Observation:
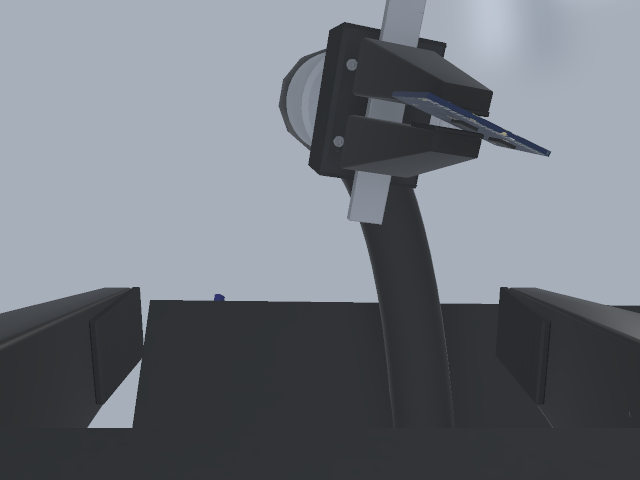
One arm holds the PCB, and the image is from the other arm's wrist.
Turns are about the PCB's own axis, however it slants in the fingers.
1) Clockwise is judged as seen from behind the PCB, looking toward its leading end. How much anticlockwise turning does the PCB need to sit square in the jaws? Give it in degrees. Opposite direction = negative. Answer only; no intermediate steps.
-14
